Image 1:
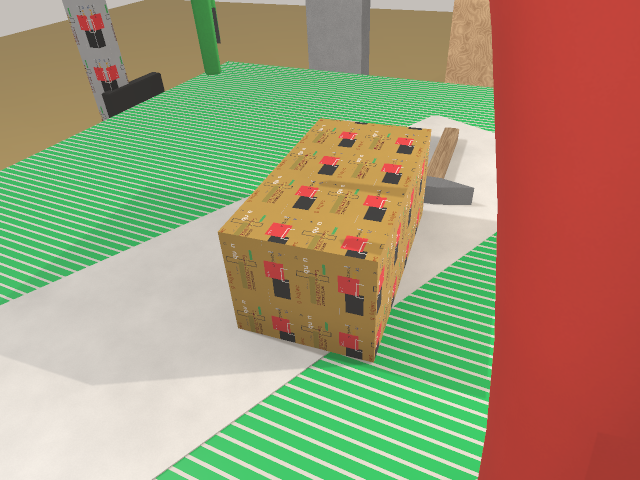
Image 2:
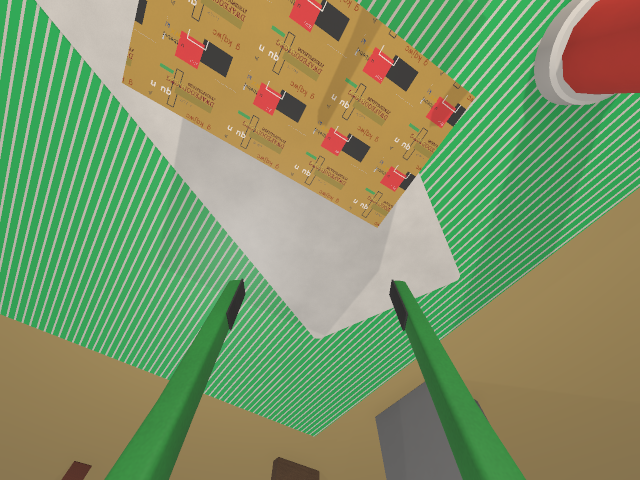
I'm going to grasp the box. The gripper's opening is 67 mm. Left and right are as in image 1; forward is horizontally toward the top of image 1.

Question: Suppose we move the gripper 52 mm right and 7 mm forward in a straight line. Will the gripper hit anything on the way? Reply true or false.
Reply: false
